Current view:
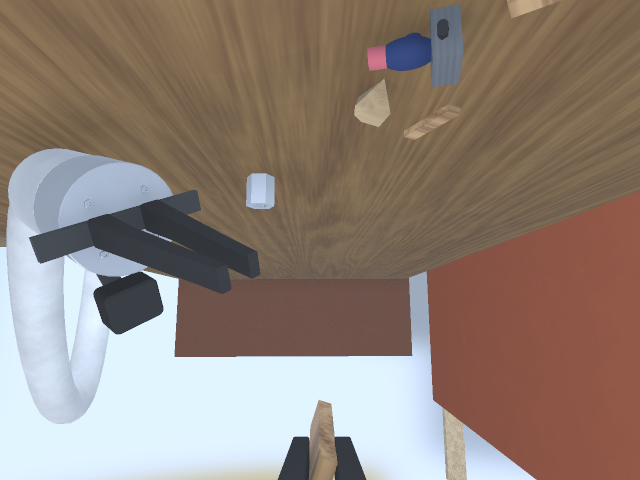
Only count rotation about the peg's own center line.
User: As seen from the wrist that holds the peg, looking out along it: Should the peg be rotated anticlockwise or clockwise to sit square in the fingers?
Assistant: anticlockwise

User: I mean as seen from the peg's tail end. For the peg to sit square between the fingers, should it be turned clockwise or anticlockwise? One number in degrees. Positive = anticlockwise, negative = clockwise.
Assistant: 18

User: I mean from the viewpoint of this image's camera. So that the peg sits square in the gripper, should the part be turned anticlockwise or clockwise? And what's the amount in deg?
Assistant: anticlockwise, 18 degrees

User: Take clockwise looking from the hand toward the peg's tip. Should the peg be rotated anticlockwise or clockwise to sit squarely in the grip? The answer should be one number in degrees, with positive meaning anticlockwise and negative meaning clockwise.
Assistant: 18
